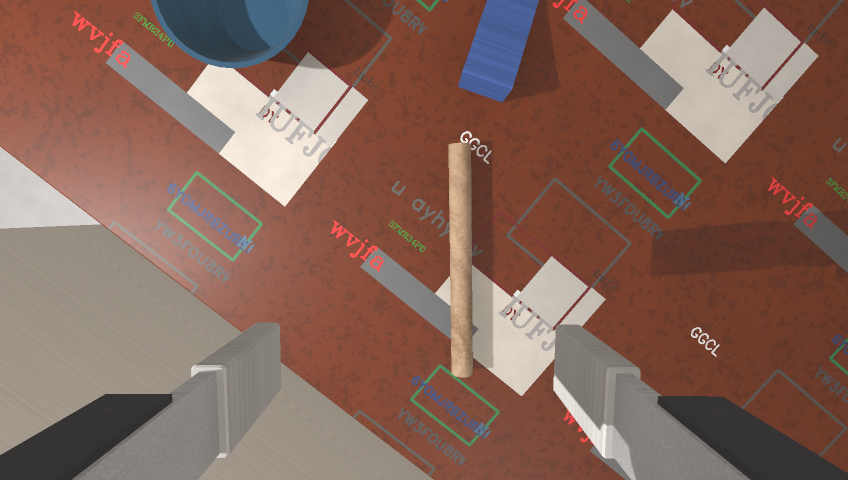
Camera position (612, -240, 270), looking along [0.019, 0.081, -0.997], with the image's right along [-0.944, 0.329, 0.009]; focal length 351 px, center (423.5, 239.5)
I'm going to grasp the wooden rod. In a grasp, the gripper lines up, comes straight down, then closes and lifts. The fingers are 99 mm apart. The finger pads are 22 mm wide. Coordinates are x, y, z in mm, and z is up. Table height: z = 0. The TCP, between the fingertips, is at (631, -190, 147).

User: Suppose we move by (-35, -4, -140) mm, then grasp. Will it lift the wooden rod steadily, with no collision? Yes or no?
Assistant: Yes

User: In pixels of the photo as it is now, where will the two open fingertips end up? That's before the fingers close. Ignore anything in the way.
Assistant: (395, 260) and (526, 261)

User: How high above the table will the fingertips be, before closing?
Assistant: 6 mm

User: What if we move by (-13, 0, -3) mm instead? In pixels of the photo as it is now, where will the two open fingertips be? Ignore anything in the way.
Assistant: (317, 341) and (585, 343)

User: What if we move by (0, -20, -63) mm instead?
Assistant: (314, 273) and (498, 274)

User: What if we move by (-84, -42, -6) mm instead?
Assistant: (462, 170) and (731, 173)

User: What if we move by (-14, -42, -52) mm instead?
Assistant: (319, 226) and (516, 228)
